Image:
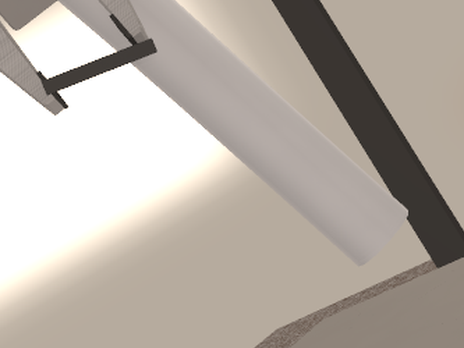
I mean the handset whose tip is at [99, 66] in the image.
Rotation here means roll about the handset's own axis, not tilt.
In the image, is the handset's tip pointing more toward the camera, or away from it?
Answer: toward
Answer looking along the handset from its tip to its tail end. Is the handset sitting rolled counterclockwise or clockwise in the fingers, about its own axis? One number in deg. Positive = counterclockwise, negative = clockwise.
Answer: -17
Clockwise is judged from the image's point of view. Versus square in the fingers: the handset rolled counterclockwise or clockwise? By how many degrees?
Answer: clockwise, 17 degrees
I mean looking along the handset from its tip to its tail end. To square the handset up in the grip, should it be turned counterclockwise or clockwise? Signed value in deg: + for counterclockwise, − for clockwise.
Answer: +17
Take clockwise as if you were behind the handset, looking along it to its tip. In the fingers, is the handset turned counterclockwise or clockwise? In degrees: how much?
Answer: counterclockwise, 17 degrees
